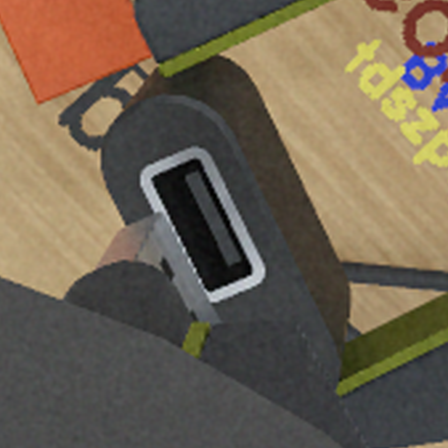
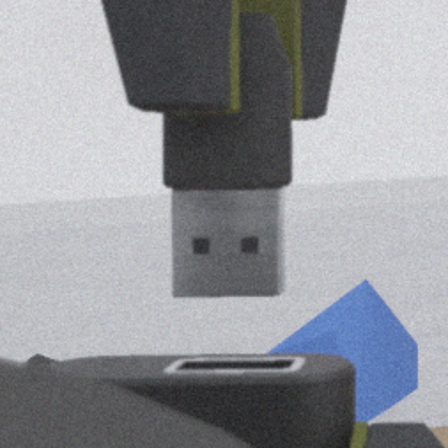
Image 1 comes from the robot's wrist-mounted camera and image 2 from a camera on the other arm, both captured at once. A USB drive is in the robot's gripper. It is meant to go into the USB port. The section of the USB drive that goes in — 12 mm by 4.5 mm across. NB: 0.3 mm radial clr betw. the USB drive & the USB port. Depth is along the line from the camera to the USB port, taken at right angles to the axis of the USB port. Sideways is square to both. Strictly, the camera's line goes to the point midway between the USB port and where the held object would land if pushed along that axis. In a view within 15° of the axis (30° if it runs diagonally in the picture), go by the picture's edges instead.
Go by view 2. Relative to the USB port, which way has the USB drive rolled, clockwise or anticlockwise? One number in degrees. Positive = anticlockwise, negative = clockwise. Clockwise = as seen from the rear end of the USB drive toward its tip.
2
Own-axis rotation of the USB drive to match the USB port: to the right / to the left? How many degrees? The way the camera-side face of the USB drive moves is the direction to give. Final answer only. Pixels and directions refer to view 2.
2° left
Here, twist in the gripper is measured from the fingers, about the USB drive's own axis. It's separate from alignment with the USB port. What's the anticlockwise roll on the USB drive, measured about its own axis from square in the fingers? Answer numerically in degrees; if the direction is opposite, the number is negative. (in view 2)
23
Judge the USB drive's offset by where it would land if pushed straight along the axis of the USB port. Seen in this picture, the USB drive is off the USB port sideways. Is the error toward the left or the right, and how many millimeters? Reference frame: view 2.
Toward the left, 1 mm
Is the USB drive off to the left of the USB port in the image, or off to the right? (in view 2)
It's off to the left.
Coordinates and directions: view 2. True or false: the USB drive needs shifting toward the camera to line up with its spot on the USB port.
True
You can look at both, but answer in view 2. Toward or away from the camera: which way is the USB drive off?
Away from the camera
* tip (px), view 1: (170, 278)
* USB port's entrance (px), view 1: (202, 225)
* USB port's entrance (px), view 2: (236, 365)
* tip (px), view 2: (229, 294)
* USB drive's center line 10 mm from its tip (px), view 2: (229, 205)
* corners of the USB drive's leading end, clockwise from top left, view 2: (171, 298), (181, 292), (286, 291), (280, 296)
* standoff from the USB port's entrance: 7 mm
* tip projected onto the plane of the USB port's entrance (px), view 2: (230, 361)
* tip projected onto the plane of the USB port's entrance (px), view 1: (186, 244)
